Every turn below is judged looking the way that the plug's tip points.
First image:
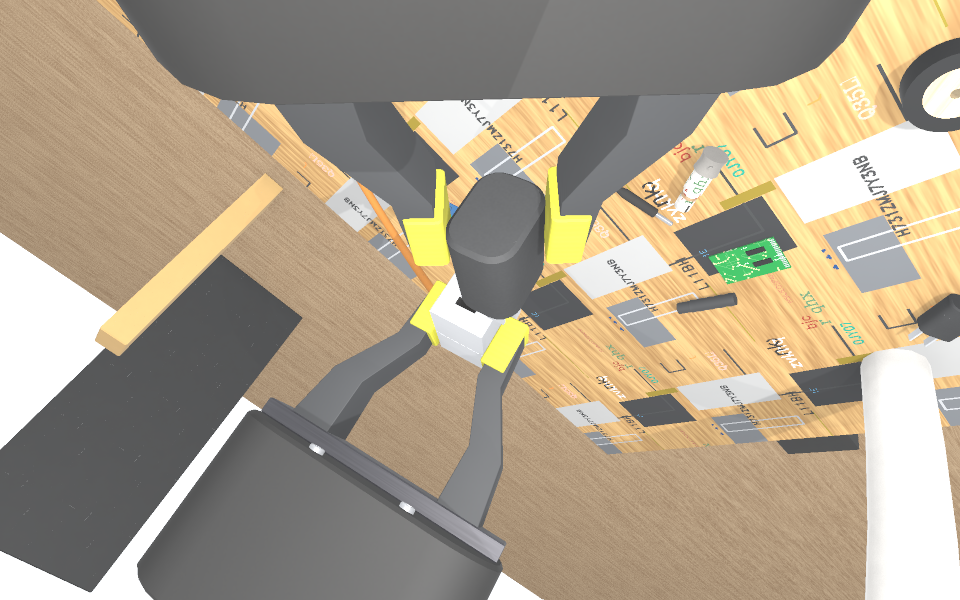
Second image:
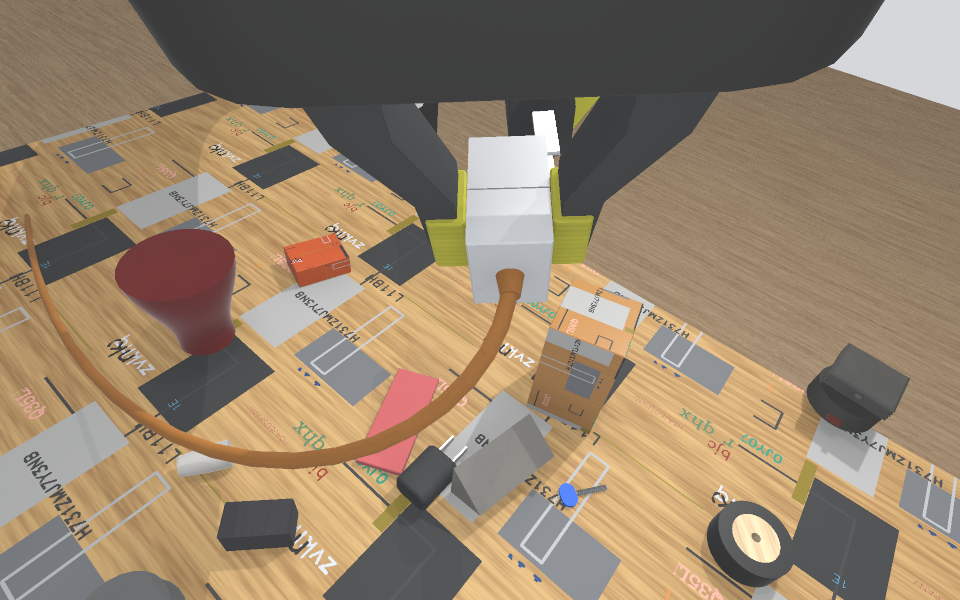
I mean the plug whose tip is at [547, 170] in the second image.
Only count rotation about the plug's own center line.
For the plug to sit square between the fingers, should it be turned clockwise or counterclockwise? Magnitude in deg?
30° counterclockwise
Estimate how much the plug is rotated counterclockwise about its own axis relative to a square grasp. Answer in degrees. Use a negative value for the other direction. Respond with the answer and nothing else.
-30
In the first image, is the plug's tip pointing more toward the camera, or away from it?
Away
